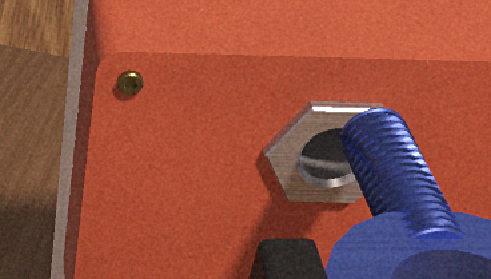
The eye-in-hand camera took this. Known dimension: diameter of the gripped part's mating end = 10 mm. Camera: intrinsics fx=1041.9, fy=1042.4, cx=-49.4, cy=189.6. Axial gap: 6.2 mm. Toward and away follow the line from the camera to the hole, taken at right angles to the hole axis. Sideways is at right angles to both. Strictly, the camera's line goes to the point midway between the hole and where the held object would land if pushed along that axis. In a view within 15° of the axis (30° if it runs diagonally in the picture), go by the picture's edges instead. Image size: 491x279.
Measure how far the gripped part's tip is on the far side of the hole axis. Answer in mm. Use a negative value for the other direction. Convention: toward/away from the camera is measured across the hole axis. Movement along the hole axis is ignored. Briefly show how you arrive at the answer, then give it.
Tip at [371, 131], hole at [334, 158]
Gap along the axis ≈ 6.2 mm
Pushed straight in, it lands at [361, 108]
Its miss has a component of 38.0 px nearer to the camera
Scale that way ≈ 4.71 px/mm
Offset = 38.0 / 4.71 = 8.1 mm
Final answer: -8.1
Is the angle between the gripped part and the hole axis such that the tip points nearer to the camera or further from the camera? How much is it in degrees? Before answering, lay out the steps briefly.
Tip at [371, 131]
30 mm back along its center line: [439, 272]
If it were straight, that would be at [430, 267]
The difference has a component of 7.9 px further from the camera
At about 5.13 px/mm, that's 7.9 / 5.13 = 1.5 mm
Its tail end leans asin(1.5 / 30) = 3° that way, so its tip points nearer to the camera
Final answer: nearer, 3°
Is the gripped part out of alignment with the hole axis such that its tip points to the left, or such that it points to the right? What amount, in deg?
left, 2°
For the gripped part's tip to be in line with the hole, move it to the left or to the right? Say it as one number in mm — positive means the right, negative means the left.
-6.7
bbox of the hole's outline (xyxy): [301, 133, 367, 182]
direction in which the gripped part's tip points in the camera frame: [0.00, -0.67, 0.74]
